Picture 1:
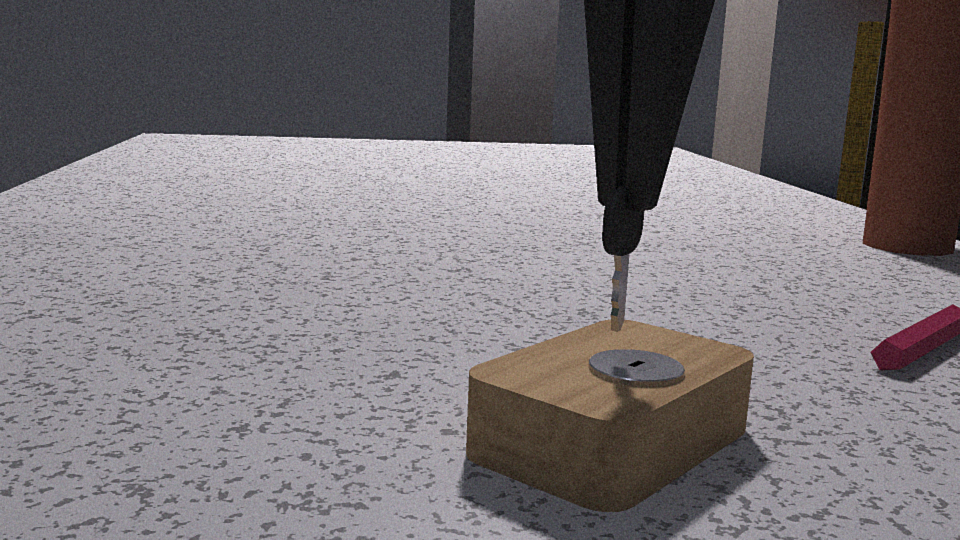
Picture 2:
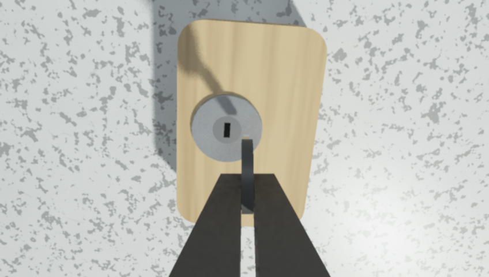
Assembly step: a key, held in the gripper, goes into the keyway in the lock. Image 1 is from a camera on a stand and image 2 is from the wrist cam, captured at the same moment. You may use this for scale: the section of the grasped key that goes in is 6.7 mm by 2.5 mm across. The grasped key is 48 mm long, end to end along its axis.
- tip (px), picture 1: [615, 330]
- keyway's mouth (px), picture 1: [636, 363]
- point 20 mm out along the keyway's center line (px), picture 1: [641, 305]
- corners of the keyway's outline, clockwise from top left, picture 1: [627, 365], [638, 360], [645, 362], [634, 367]
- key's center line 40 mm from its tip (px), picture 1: [624, 211]
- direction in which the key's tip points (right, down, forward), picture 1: [-0.04, 0.97, 0.23]
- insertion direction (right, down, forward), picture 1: [-0.04, 0.97, 0.23]
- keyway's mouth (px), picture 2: [227, 130]
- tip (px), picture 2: [246, 136]
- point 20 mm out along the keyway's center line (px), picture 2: [224, 146]
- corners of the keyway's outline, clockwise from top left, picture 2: [224, 122], [230, 122], [229, 137], [223, 137]
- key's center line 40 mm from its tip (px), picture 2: [247, 180]
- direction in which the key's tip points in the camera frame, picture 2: [0.00, -0.34, 0.94]
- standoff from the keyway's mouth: 10 mm
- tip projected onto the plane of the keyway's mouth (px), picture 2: [245, 129]
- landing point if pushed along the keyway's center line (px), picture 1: [613, 358]
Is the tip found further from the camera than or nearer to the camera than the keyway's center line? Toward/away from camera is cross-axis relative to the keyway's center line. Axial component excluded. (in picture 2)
nearer
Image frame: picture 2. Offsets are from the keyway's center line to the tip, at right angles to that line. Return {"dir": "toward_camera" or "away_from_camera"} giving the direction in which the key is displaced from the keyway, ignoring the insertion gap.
{"dir": "toward_camera"}
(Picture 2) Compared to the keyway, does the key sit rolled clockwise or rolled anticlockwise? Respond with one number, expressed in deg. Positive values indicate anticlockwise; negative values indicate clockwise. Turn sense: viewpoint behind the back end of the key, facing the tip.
4.1
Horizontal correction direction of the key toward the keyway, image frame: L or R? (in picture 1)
R
